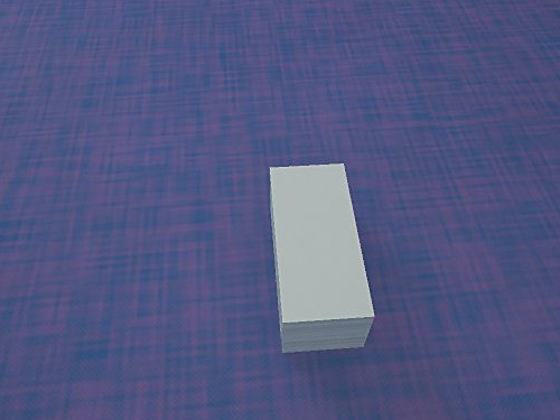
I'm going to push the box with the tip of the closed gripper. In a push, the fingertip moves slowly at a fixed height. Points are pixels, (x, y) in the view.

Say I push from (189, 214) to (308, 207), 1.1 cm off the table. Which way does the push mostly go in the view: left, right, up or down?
right

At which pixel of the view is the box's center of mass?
(314, 253)

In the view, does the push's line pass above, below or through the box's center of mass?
Above it

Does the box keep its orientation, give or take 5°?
No
